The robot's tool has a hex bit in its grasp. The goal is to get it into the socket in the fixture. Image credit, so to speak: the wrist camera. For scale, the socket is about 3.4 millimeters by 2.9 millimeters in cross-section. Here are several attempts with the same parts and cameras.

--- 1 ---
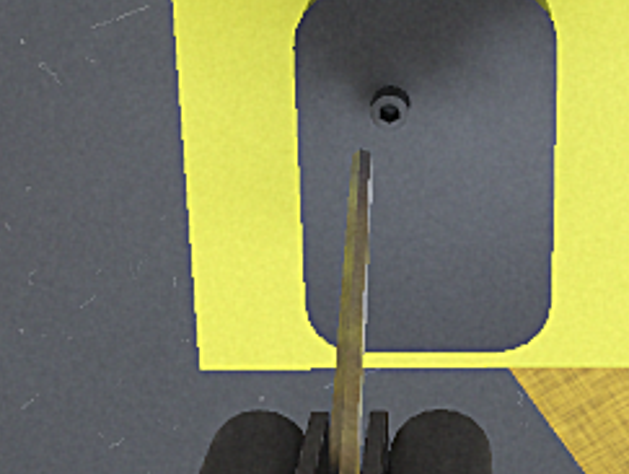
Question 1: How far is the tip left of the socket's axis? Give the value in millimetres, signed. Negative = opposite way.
+2.7

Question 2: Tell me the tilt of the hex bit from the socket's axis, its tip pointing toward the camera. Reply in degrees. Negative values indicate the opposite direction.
+5
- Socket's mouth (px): (389, 113)
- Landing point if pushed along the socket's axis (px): (368, 129)

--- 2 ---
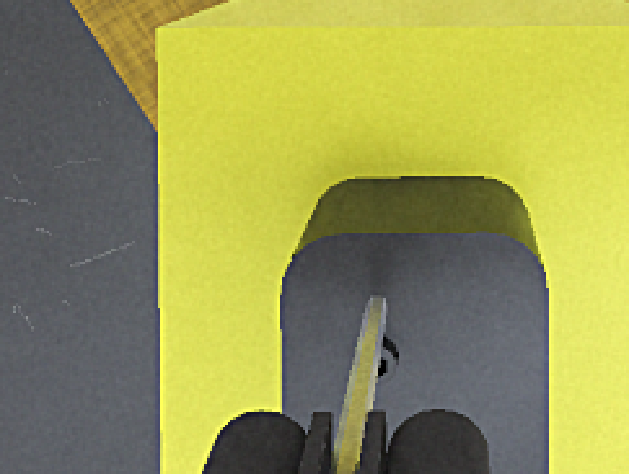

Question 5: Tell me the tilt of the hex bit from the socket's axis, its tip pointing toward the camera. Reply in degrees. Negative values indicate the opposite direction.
-6
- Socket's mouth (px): (376, 366)
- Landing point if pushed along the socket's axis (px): (377, 302)

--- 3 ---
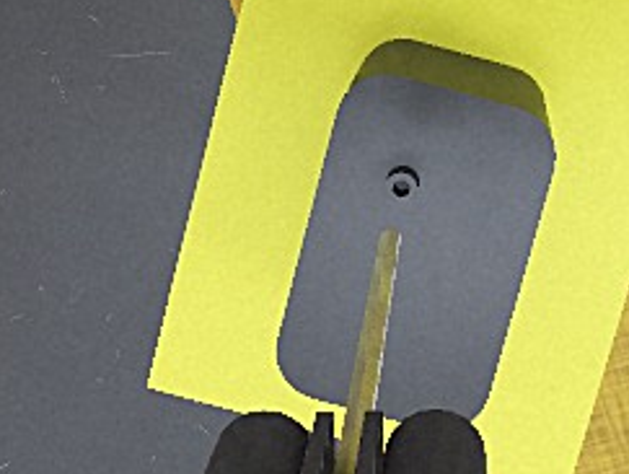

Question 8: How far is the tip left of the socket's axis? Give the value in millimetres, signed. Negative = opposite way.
-0.2

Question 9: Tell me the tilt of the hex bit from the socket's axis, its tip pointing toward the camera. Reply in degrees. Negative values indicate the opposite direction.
0
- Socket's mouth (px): (401, 188)
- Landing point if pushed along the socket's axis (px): (407, 169)

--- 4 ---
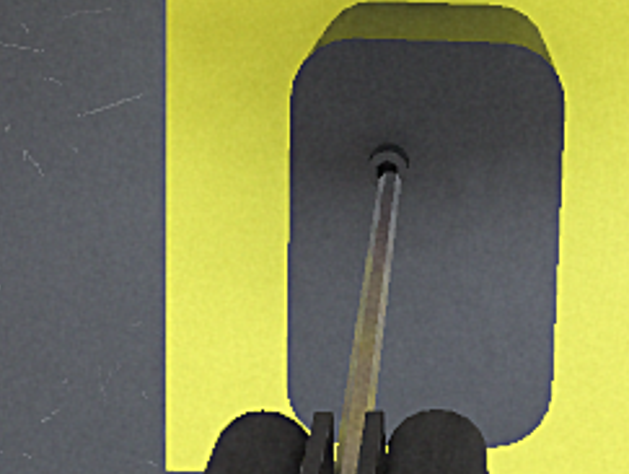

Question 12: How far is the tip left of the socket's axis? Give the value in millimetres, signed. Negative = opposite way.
-0.6

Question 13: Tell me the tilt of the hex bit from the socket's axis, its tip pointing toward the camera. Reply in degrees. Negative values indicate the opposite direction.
+10
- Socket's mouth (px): (387, 171)
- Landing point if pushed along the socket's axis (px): (390, 179)

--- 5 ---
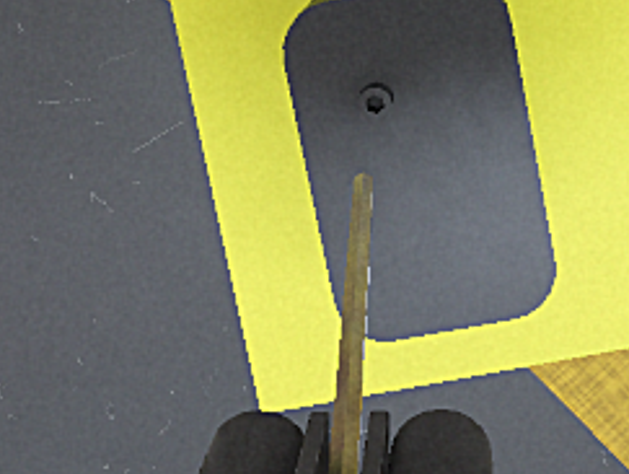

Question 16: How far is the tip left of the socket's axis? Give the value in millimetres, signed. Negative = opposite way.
-1.7

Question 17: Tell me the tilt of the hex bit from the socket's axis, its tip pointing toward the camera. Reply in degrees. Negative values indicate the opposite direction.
+8
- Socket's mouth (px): (374, 104)
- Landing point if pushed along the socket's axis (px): (379, 125)

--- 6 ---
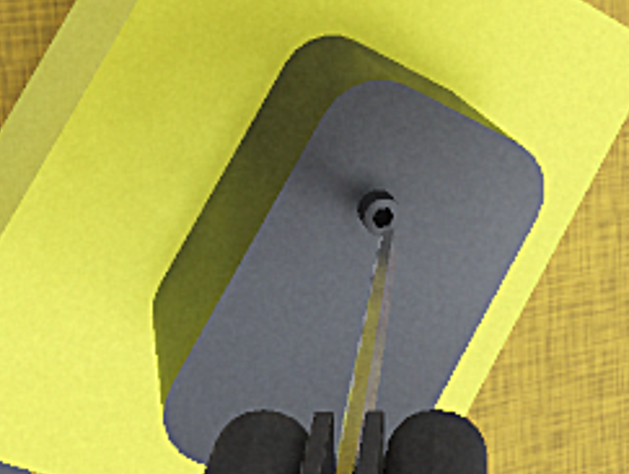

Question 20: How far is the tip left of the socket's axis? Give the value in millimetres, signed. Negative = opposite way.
-0.1
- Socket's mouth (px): (383, 217)
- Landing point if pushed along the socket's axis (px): (383, 228)

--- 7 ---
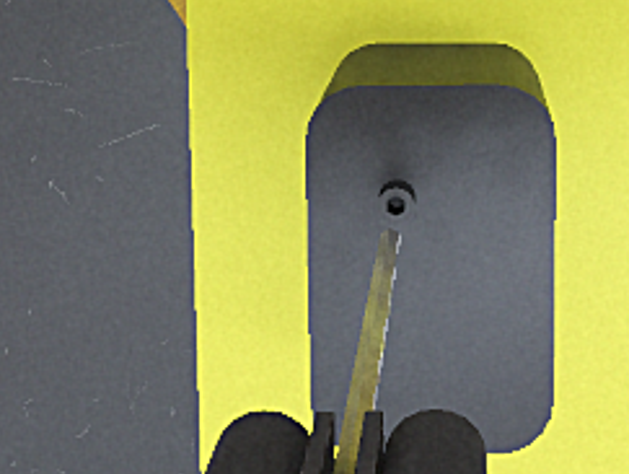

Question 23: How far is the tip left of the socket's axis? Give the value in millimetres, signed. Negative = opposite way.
0.0

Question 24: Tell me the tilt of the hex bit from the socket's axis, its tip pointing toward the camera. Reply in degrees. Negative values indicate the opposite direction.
0
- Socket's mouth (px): (395, 205)
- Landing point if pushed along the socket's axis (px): (395, 205)

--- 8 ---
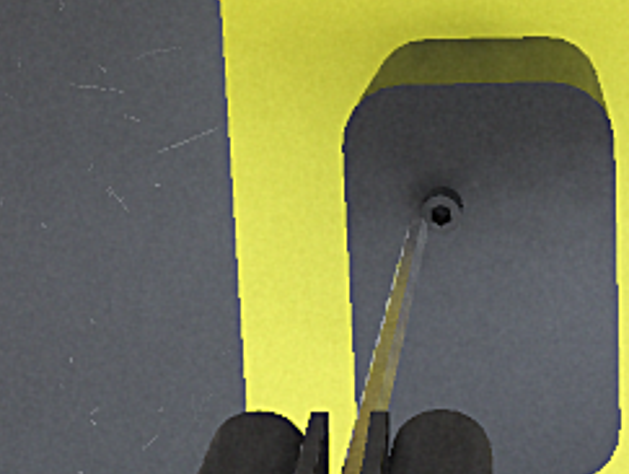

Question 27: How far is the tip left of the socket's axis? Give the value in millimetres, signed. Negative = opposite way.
+2.7

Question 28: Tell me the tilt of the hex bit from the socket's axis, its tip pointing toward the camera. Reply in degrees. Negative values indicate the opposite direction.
+2
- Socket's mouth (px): (440, 215)
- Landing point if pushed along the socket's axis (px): (419, 224)
